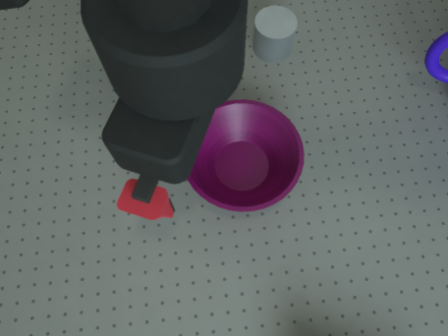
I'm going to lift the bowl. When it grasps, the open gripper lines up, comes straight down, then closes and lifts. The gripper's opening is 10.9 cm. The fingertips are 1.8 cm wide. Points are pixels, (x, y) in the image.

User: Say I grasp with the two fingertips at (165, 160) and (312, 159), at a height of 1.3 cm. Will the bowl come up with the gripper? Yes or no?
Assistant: Yes
